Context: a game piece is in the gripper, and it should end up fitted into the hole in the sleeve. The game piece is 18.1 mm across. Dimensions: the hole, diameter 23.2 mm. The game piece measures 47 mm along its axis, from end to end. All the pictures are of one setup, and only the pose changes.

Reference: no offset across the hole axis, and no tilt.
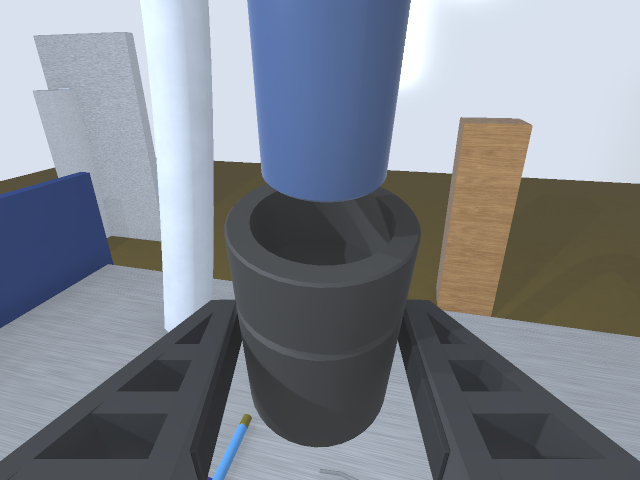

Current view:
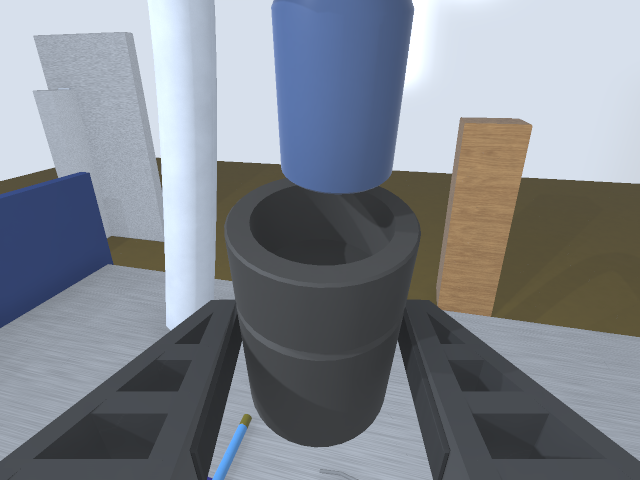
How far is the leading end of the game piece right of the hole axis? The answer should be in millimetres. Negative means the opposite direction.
1.9
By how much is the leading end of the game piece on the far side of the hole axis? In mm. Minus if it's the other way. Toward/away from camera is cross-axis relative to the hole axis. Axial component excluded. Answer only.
6.6
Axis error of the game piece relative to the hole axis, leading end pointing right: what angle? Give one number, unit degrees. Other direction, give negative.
1
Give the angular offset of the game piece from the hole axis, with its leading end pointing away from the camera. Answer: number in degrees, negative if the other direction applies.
0
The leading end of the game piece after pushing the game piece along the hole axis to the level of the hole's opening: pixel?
(335, 197)
